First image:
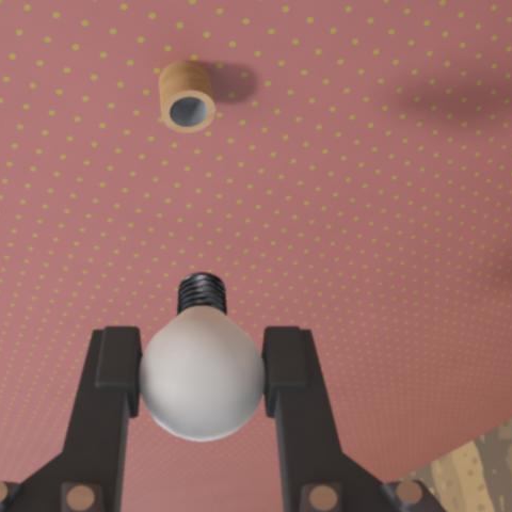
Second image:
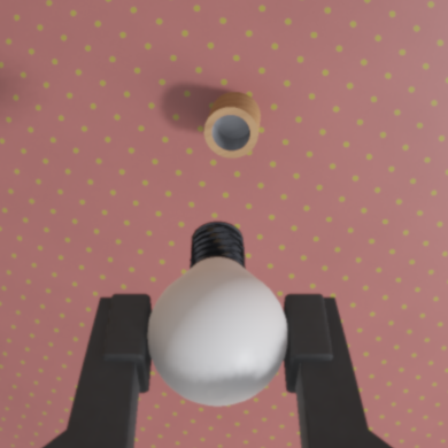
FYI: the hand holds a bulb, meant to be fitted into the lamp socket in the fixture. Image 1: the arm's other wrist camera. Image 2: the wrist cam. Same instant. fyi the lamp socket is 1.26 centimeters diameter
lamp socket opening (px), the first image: [188, 112]
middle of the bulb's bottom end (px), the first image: [202, 288]
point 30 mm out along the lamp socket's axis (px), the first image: [197, 174]
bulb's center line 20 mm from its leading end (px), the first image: [202, 351]
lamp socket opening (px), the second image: [231, 133]
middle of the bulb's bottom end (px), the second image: [217, 240]
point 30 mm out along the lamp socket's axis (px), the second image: [222, 168]
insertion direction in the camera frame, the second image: [0.10, -0.51, 0.85]
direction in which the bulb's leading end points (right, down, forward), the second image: [0.00, -0.68, 0.73]
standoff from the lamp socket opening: 70 mm
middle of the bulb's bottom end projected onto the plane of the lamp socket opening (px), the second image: [240, 133]
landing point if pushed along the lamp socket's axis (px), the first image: [179, 112]
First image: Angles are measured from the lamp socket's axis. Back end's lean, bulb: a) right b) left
b
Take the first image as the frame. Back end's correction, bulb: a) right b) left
a
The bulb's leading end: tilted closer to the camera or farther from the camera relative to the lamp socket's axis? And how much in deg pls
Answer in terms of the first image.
12° farther
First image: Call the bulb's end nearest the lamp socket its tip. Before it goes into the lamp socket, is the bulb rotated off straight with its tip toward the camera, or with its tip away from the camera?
It's rotated with its tip away from the camera.
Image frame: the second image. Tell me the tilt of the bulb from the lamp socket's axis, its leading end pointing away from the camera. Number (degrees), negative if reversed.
-11
